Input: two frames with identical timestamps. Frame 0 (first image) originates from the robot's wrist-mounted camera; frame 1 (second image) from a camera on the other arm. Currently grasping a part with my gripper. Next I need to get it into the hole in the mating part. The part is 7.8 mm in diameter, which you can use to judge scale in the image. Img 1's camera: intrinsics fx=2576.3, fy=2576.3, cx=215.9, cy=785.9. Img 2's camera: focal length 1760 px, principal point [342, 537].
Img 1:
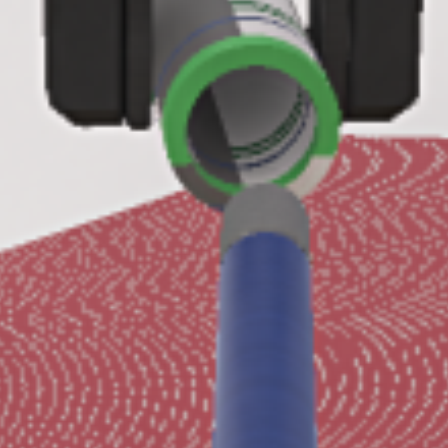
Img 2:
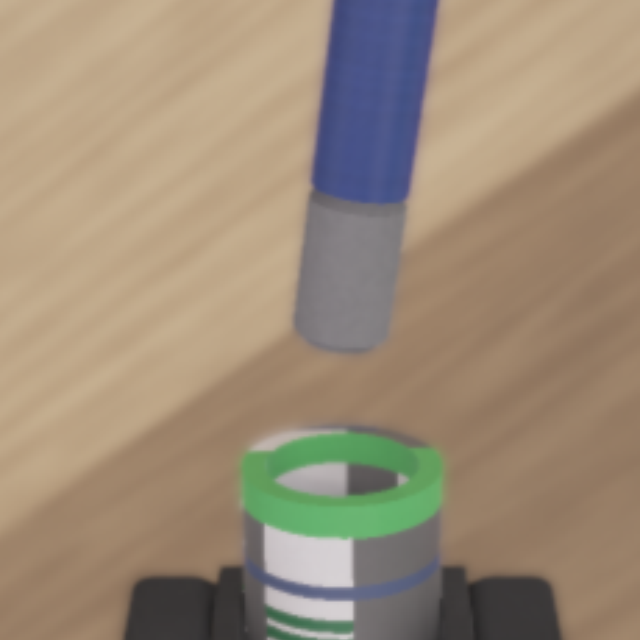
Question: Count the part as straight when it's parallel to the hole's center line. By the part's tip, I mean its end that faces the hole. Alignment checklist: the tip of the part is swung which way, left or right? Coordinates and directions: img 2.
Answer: left
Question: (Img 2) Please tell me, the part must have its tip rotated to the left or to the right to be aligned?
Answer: To the right.
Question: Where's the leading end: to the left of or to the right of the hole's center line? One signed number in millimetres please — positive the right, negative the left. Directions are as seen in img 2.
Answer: -0.2
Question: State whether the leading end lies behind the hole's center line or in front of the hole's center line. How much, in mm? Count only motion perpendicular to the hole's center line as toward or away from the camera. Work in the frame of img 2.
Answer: Behind, 5.1 mm
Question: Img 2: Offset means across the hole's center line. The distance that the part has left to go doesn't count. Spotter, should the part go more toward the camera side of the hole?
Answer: Yes
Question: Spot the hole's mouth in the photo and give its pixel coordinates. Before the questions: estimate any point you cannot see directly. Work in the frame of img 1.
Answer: [252, 132]
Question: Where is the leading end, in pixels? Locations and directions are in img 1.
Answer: [265, 220]
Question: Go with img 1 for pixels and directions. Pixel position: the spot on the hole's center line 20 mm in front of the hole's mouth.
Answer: [283, 217]
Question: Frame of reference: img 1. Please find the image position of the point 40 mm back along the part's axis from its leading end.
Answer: [264, 418]
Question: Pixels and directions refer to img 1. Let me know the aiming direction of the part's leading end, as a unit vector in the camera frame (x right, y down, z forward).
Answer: [0.02, -0.56, 0.83]
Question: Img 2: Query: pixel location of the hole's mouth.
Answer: [341, 463]
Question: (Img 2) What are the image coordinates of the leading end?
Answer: [338, 341]
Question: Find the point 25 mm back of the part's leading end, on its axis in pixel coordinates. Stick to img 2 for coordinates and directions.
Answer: [383, 20]
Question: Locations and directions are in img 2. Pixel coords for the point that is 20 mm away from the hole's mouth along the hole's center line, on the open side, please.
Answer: [340, 214]
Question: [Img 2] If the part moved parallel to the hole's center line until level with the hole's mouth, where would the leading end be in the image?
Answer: [339, 437]
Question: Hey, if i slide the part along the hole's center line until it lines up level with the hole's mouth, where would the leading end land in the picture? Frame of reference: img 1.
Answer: [253, 185]
